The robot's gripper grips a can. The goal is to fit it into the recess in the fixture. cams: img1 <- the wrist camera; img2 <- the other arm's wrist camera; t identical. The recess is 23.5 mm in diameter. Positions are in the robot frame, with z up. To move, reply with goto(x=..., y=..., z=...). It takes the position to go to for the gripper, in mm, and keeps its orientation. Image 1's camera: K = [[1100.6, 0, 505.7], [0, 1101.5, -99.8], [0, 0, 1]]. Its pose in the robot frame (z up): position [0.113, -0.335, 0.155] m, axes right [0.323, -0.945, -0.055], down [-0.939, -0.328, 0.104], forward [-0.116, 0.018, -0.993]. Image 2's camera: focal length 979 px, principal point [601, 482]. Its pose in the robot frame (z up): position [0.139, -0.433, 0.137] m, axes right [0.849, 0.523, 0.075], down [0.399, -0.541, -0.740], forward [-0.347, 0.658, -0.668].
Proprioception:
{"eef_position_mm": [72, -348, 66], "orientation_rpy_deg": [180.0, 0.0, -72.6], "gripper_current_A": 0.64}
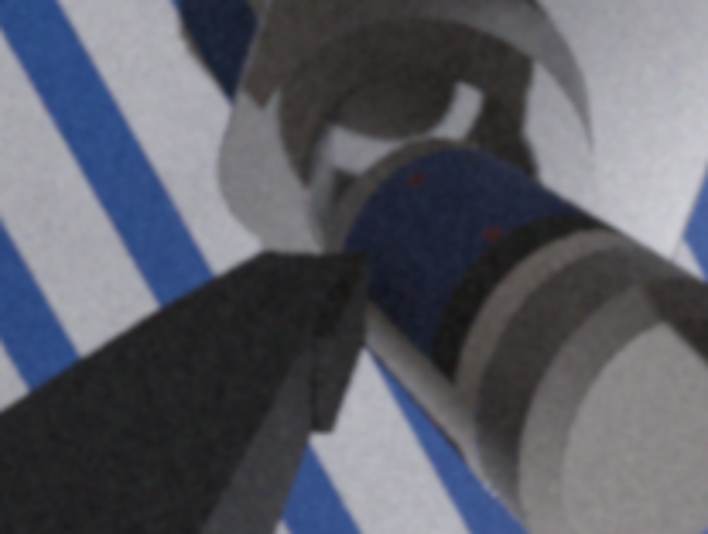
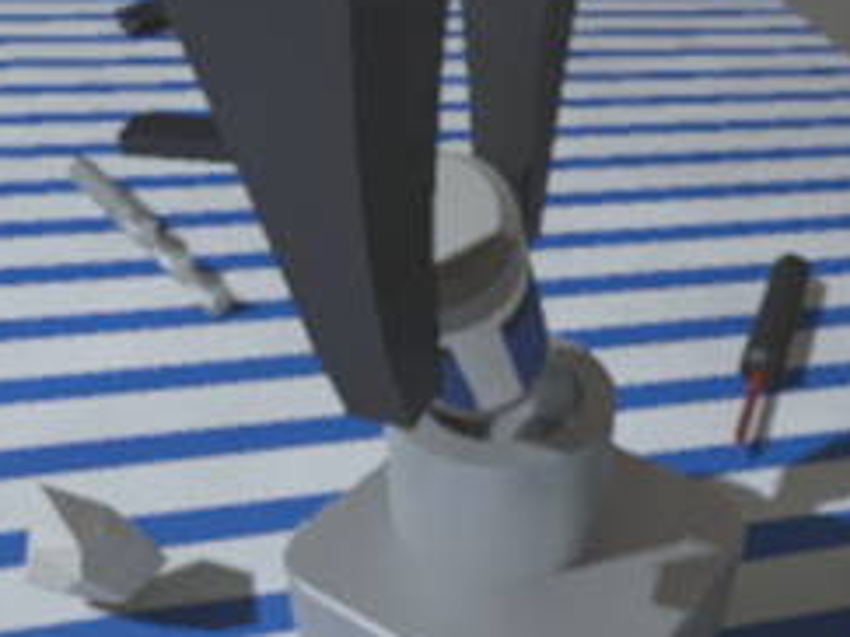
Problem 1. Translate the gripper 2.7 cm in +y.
goto(x=72, y=-321, z=66)
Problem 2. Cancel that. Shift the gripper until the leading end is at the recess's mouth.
goto(x=74, y=-347, z=60)
